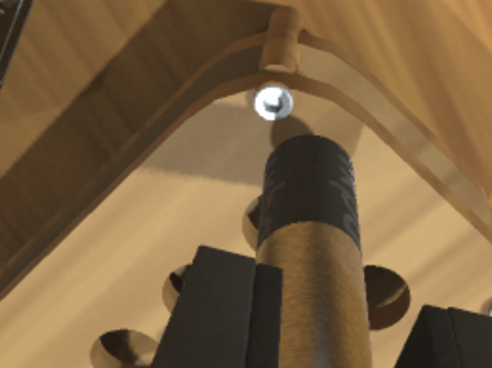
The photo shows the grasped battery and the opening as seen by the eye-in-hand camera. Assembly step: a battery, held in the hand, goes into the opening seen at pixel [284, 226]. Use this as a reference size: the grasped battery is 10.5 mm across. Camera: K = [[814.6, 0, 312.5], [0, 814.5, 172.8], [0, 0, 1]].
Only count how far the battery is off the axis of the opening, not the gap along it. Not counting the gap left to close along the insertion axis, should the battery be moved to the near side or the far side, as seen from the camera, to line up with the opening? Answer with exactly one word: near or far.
far
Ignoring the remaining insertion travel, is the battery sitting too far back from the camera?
No.
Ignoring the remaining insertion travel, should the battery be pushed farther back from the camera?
Yes.
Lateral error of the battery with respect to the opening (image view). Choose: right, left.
Right
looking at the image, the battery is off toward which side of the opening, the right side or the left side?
the right side
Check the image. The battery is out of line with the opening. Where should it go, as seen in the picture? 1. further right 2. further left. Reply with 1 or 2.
2
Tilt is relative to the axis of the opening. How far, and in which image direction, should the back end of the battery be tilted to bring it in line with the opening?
2° to the left
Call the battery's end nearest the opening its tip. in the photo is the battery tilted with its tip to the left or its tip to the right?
left
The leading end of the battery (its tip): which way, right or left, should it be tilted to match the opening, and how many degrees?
Right, 2°
